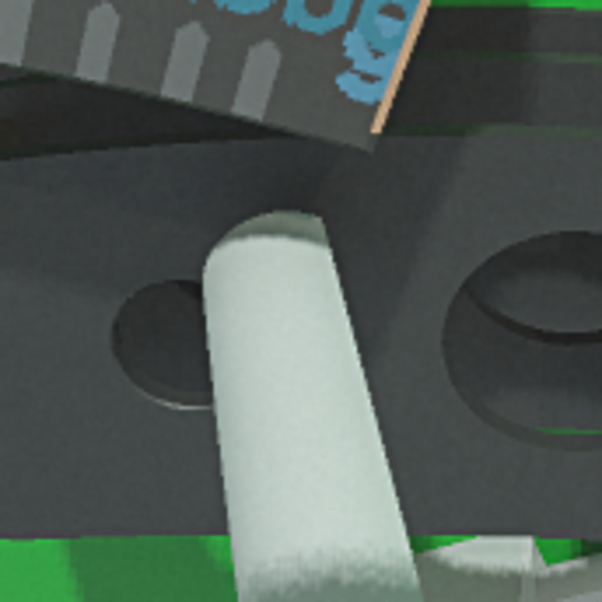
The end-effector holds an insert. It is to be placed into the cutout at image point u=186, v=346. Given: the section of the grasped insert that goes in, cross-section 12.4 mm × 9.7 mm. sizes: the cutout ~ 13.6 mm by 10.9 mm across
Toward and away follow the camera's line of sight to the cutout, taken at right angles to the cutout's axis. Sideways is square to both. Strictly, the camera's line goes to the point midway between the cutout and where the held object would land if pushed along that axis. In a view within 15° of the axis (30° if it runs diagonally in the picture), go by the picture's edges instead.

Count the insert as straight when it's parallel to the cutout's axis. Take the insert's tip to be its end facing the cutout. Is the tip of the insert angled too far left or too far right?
Too far left
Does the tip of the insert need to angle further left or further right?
Further right
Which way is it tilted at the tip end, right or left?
left
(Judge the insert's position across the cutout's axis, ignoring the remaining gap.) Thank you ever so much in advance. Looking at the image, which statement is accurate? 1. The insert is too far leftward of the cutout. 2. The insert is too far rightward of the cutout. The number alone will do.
2
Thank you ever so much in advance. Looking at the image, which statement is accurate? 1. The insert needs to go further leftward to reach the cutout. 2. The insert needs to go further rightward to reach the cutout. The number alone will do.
1
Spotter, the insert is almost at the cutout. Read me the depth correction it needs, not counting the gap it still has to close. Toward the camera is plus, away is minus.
-12.9 mm
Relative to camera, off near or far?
Near
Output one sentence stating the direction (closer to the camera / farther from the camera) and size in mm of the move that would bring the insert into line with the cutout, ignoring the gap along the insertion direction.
Move it 12.9 mm farther from the camera.
